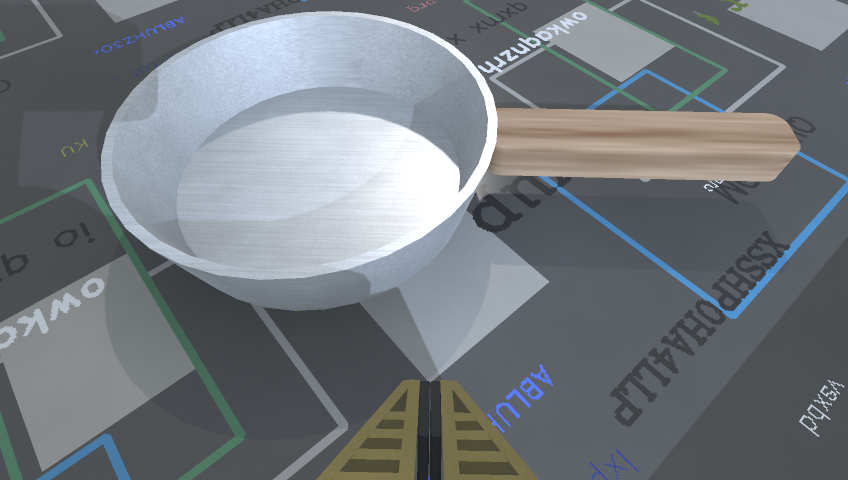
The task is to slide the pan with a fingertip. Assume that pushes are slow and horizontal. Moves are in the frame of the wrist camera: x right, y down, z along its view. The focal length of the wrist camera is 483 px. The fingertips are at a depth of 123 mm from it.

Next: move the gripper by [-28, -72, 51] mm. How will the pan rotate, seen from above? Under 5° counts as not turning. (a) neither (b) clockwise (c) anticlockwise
a

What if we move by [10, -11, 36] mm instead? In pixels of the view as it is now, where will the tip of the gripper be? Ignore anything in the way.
[457, 330]

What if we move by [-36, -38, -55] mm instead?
[181, 264]

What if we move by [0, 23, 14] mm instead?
[429, 467]

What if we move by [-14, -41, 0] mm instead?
[373, 238]

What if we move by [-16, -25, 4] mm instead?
[370, 302]
